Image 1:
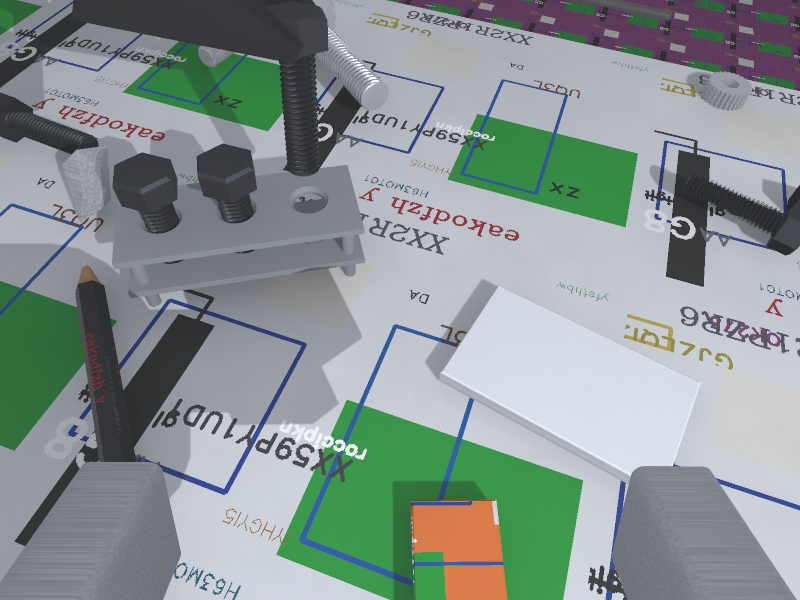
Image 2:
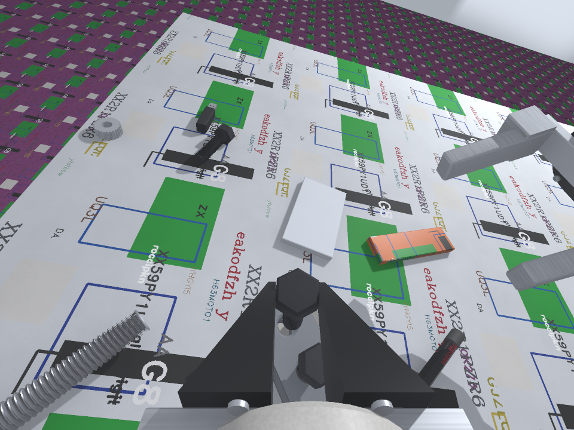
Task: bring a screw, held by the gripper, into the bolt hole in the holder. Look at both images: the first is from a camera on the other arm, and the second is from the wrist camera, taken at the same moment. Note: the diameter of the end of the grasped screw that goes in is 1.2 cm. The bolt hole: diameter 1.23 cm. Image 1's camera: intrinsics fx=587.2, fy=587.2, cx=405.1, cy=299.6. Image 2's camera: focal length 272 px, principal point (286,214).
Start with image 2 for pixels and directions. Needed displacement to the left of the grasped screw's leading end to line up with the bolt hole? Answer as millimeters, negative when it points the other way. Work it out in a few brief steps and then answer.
Tip at (292,320), bolt hole at (286,325)
Gap along the axis ≈ 15.0 mm
Pushed straight in, it lands at (286,326)
Its miss has a component of 0.4 px to the left
Scale that way ≈ 1.52 px/mm
Offset = 0.4 / 1.52 = 0.3 mm
So: -0.3
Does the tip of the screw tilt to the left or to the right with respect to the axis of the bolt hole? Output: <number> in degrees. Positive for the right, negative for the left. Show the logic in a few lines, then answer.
Tip at (292,320)
50 mm back along its center line: (297,293)
If it were straight, that would be at (318,291)
The difference has a component of 21.3 px to the left
At about 2.16 px/mm, that's 21.3 / 2.16 = 9.9 mm
Its tail end leans asin(9.9 / 50) = 11° that way, so its tip points to the right
So: +11
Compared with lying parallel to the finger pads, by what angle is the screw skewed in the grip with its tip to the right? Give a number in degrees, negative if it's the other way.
0
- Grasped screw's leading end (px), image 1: (303,168)
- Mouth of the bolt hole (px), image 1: (308,199)
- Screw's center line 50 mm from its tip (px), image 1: (295,25)
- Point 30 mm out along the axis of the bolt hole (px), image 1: (301,136)
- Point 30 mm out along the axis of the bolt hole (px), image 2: (299,311)
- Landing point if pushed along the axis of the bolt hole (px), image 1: (307,198)
